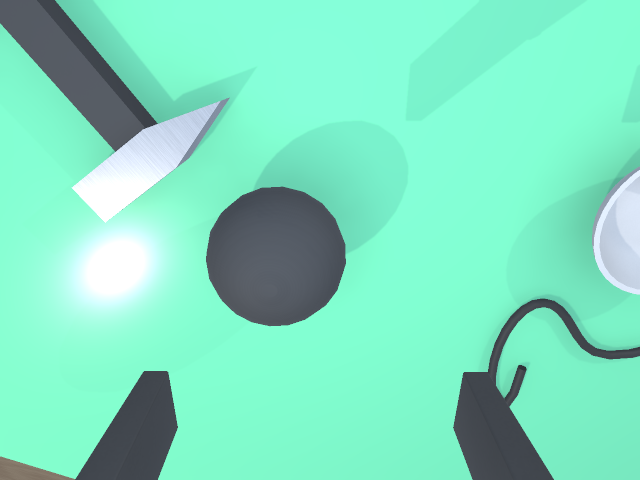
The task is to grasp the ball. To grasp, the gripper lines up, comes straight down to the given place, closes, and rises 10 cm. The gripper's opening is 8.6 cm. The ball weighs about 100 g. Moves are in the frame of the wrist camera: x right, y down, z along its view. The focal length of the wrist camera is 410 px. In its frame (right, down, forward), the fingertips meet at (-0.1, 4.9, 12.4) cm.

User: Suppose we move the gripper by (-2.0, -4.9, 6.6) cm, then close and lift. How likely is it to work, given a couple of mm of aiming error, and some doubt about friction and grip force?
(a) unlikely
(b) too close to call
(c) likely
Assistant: b
